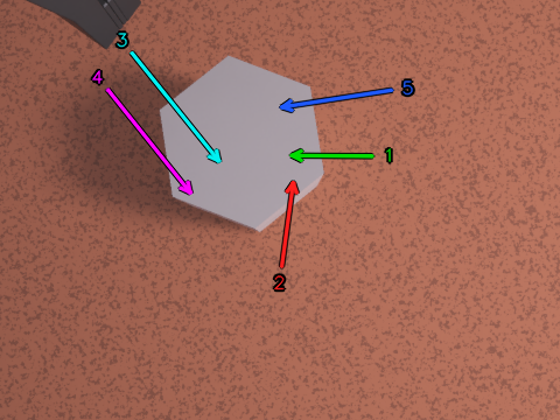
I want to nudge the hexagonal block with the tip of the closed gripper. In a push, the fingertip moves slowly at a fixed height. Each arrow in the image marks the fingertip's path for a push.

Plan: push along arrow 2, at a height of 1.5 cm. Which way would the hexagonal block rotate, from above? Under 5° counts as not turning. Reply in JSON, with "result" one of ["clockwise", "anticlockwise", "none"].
{"result": "anticlockwise"}
